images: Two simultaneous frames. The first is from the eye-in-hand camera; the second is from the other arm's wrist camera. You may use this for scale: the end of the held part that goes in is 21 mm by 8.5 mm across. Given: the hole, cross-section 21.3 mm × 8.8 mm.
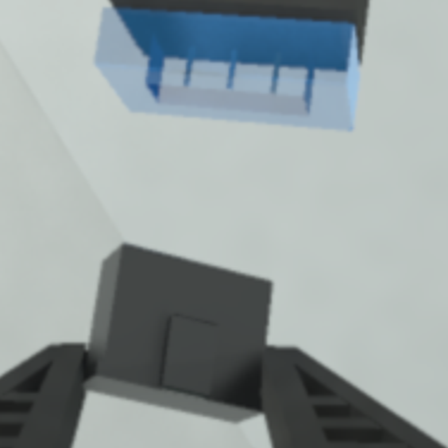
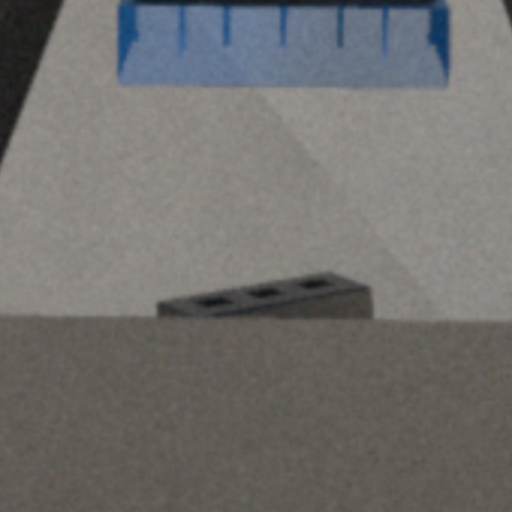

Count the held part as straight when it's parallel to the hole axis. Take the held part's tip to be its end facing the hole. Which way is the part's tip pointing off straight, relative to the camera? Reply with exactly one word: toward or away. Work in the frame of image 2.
away
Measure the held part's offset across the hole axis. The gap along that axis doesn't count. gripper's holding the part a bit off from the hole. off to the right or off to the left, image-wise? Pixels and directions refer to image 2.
to the left
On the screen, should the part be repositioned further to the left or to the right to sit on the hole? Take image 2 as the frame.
It should be repositioned further to the right.
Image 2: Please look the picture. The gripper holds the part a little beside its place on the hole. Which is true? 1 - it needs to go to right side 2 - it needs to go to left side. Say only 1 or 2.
1
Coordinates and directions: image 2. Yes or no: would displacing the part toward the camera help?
No
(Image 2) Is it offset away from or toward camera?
Toward
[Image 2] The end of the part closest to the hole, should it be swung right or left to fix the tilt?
It should be swung right.
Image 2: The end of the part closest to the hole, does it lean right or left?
It leans left.
